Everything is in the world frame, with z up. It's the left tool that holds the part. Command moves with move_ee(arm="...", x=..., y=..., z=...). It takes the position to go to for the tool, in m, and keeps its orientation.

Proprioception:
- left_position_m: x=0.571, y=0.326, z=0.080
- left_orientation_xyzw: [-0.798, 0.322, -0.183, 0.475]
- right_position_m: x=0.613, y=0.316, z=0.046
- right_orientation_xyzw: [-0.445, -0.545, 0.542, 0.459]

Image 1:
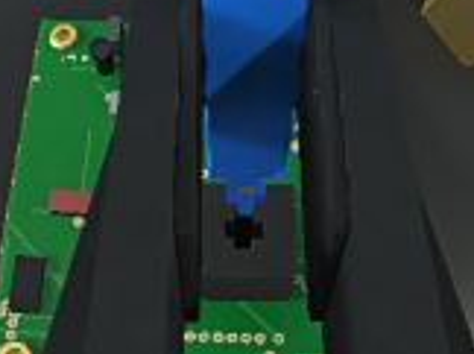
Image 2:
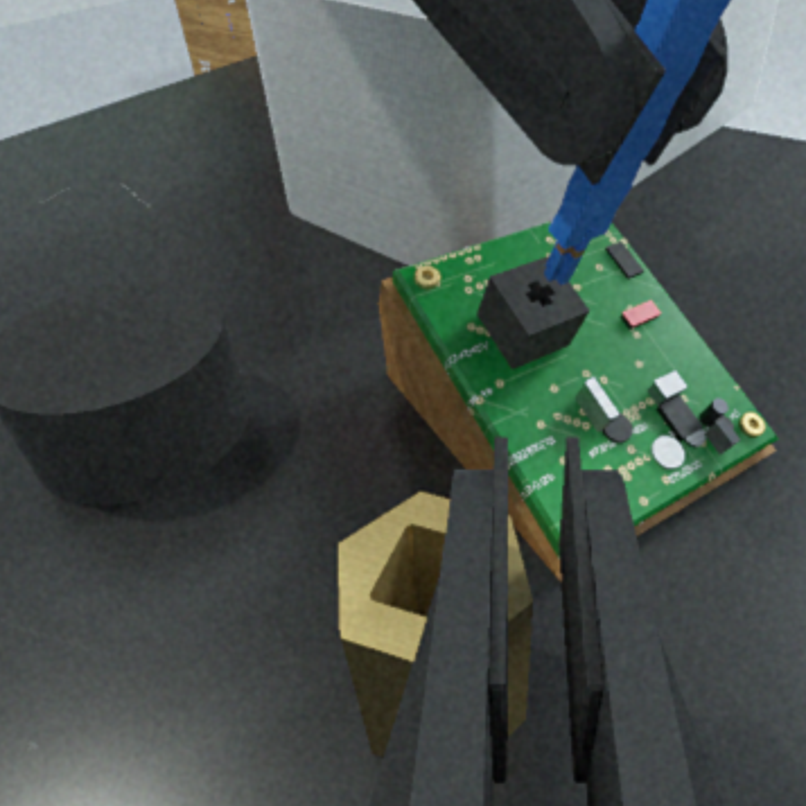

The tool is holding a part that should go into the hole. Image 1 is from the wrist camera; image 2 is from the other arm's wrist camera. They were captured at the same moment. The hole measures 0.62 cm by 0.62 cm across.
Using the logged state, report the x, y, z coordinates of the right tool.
x=0.613, y=0.316, z=0.046
